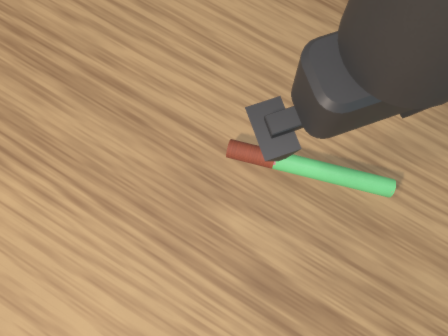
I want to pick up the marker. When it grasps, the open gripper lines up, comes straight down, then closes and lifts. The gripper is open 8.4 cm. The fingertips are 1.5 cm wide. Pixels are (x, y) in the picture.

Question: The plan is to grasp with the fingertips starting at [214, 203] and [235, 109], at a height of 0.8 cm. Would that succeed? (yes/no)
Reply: yes
